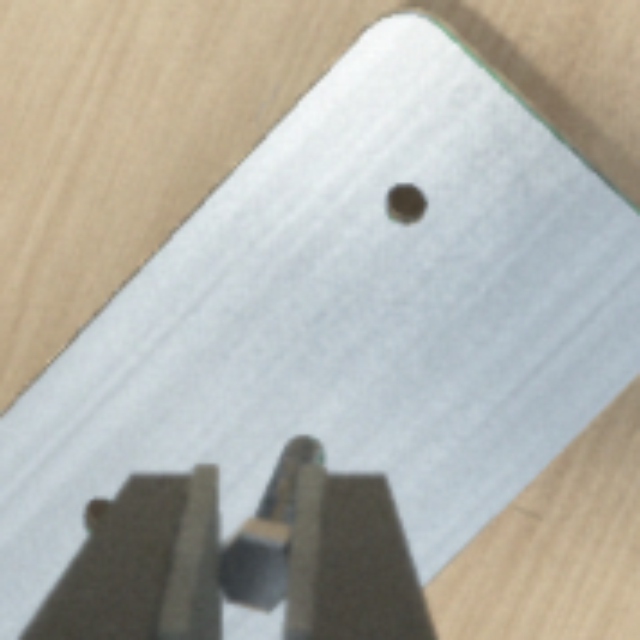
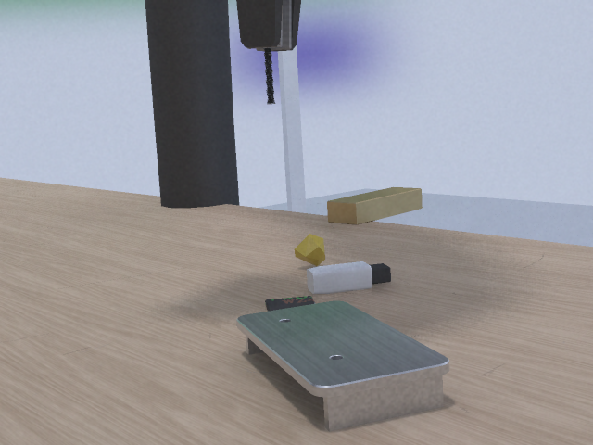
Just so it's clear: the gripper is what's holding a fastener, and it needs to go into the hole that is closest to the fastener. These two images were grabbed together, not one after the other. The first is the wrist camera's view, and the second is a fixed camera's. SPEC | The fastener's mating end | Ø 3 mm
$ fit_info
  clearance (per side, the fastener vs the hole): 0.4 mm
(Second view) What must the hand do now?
It's lined up and straight, so guide it straight in.
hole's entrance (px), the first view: (405, 204)
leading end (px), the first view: (304, 454)
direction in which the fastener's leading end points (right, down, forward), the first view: [0.12, -0.16, 0.98]
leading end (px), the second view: (271, 104)
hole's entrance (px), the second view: (285, 320)
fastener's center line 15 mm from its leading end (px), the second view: (268, 58)
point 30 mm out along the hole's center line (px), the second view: (279, 235)
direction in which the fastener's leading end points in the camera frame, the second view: [0.06, 0.99, 0.15]
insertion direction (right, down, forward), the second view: [0.06, 0.99, 0.15]
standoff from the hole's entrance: 74.3 mm
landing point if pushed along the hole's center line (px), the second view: (285, 320)
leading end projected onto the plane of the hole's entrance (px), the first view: (406, 203)
